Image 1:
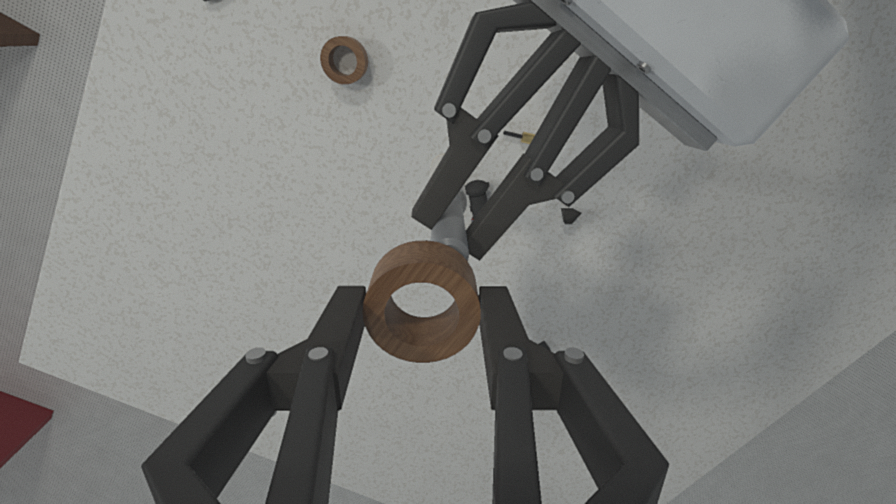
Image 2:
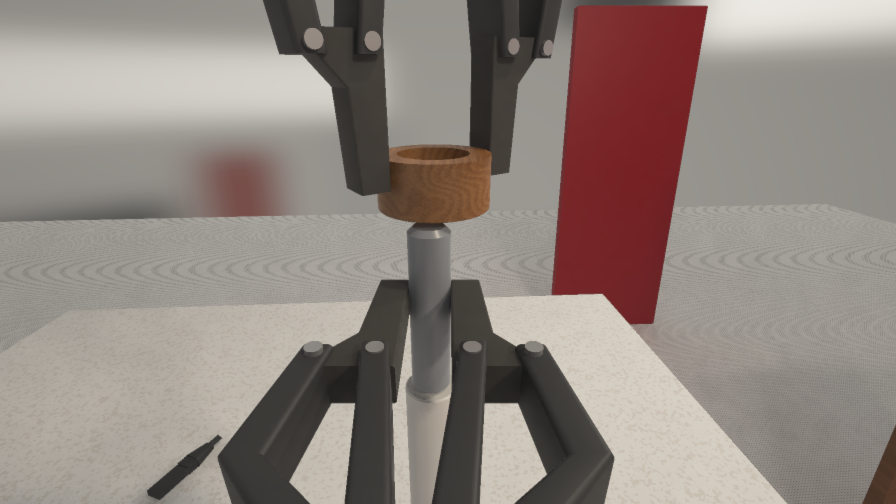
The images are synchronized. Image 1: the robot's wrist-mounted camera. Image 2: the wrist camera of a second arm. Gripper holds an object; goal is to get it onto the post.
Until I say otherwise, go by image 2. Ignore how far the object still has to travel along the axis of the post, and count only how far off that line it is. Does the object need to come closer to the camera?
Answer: Yes.
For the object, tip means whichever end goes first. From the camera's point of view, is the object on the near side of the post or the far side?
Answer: The far side.
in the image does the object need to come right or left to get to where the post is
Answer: left
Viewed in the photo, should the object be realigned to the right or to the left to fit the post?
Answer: Left
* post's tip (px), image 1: (449, 258)
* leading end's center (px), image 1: (423, 288)
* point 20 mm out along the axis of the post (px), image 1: (450, 286)
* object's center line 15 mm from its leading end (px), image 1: (422, 311)
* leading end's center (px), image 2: (434, 206)
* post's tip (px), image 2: (428, 225)
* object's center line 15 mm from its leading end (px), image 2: (433, 161)
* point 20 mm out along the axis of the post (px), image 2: (427, 160)
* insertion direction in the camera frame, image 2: [0.00, 0.93, 0.38]
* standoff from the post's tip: 2.2 mm
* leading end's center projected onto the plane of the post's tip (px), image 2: (434, 212)
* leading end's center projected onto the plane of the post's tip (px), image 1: (424, 285)
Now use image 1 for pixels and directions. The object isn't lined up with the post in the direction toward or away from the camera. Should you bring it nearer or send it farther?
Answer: Nearer
